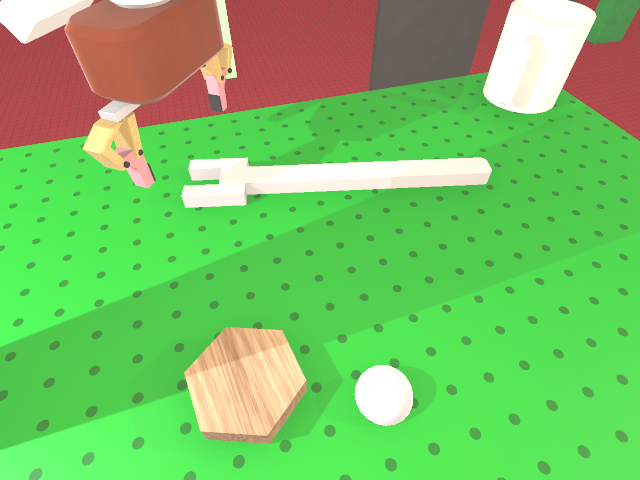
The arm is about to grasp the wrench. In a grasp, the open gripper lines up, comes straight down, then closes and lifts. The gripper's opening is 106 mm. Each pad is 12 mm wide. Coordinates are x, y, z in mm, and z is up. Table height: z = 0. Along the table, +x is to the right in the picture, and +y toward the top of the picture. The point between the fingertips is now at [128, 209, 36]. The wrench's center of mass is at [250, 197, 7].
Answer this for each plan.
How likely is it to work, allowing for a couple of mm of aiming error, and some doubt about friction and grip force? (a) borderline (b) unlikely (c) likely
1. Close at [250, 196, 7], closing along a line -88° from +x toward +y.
c
